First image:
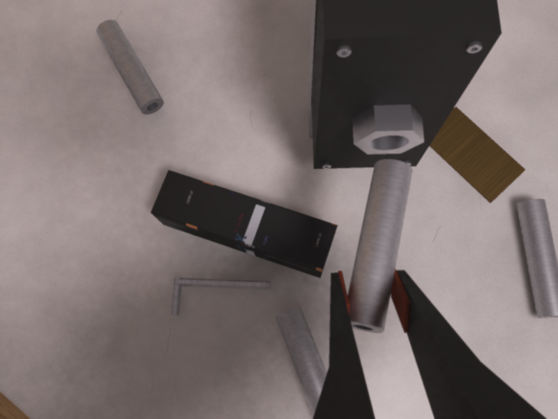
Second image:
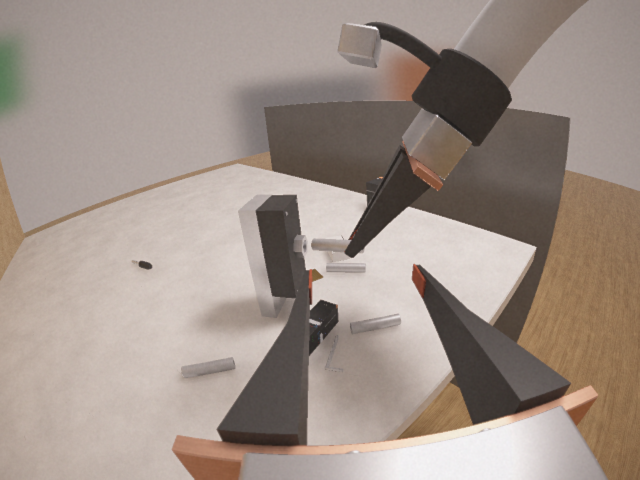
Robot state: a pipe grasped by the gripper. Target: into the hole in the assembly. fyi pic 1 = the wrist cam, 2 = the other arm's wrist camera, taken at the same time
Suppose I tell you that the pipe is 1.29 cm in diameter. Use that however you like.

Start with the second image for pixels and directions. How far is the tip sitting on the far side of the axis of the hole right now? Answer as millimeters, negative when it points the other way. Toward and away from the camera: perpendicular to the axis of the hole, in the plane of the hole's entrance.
-1.0
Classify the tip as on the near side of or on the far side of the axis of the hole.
near side
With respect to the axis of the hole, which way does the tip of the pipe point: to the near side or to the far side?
far side
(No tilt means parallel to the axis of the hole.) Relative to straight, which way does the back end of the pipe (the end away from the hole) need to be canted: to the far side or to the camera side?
Far side
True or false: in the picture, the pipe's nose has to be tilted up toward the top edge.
False
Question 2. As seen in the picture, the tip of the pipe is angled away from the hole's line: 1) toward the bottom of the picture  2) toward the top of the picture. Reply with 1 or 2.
2
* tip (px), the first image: (393, 168)
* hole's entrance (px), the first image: (388, 143)
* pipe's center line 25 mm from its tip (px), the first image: (380, 236)
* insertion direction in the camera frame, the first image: [-0.02, -0.97, 0.25]
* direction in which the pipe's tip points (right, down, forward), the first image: [0.24, -0.91, 0.34]
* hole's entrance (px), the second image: (305, 246)
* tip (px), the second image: (314, 244)
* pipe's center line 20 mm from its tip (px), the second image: (331, 245)
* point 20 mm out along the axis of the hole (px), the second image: (323, 246)
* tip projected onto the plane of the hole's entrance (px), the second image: (304, 244)
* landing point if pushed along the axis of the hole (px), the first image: (391, 140)
